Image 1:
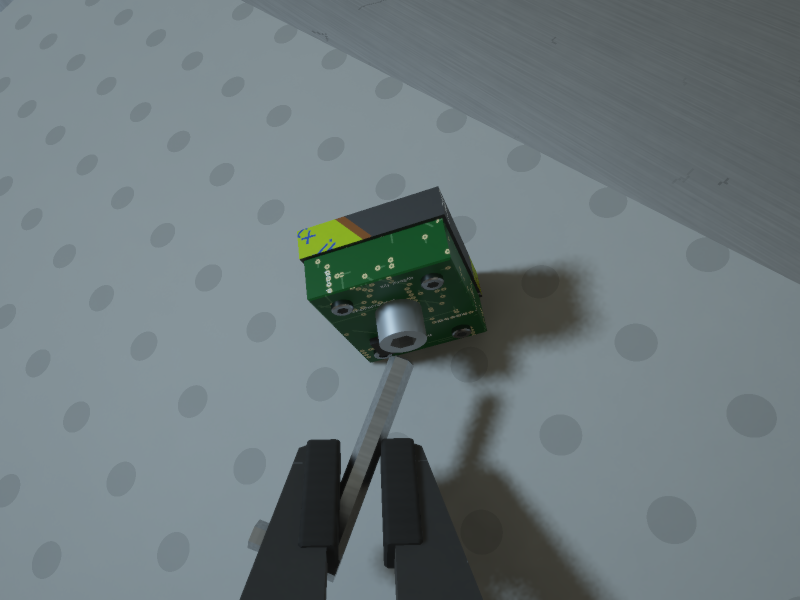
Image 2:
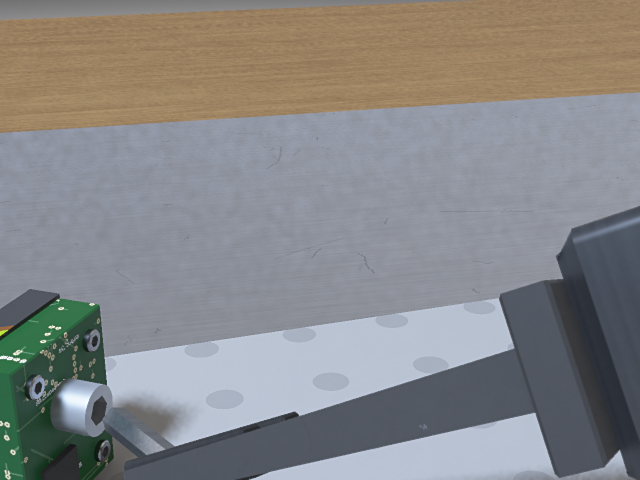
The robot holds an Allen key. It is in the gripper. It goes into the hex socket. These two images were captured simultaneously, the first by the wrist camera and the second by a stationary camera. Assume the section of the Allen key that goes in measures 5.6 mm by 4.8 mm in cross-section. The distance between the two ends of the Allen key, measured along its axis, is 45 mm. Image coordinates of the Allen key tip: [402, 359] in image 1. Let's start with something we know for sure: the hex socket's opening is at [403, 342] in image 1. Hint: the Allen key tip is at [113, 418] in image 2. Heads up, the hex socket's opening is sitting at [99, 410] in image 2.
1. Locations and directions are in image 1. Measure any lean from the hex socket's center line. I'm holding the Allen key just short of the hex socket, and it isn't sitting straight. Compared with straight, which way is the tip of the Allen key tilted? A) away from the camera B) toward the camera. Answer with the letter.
B
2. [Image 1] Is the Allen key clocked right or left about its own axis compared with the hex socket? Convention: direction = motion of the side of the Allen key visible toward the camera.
Right
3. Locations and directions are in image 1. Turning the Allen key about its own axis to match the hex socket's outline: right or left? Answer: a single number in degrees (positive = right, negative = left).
-21
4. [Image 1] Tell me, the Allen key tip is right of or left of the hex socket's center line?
Left
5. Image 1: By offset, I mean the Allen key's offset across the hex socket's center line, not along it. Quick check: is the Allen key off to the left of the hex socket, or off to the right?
It's off to the left.
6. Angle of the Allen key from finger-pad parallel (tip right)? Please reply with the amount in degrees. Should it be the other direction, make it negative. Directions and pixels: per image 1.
22
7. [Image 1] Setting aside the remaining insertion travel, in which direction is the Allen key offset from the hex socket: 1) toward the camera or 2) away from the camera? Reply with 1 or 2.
2
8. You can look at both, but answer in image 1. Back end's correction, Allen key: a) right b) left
a
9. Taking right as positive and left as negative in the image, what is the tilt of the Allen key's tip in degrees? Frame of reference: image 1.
29°
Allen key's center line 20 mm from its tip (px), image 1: [368, 449]
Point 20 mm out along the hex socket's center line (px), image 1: [417, 431]
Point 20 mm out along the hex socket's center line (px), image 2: [191, 428]
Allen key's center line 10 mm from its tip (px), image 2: [140, 439]
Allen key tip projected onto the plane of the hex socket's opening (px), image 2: [96, 415]
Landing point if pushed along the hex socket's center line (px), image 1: [399, 343]
